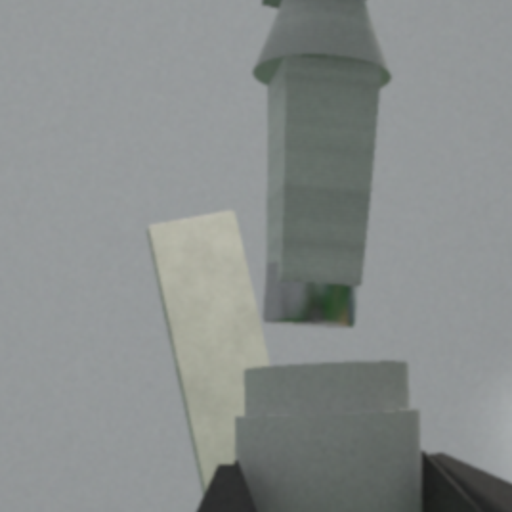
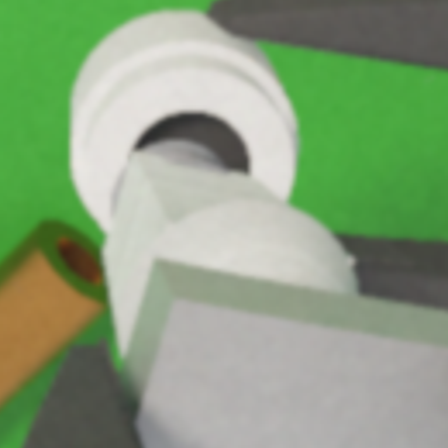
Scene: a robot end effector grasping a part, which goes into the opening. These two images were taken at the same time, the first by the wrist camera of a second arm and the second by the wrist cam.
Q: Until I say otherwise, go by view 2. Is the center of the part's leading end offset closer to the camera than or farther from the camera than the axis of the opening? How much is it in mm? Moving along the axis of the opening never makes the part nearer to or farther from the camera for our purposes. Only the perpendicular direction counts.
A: farther, 1.0 mm
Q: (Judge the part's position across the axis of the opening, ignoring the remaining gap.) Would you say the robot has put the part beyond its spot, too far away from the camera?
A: Yes
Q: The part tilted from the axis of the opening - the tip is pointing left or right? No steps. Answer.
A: left
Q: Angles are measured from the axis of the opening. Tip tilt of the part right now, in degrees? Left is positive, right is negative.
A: +6.3°
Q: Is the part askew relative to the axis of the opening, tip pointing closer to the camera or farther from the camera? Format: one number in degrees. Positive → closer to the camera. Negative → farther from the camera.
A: -2.4
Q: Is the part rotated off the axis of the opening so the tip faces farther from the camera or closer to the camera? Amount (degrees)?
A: farther, 2.4°
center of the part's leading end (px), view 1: (308, 325)
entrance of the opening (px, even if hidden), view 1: (326, 367)
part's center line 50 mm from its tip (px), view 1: (323, 22)
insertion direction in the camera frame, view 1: [0.00, 0.95, -0.31]
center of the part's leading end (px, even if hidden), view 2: (171, 200)
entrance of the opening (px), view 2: (189, 169)
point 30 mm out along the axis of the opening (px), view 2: (209, 261)
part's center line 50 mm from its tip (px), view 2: (260, 352)
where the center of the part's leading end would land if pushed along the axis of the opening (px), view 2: (168, 181)
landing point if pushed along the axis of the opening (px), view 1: (310, 368)
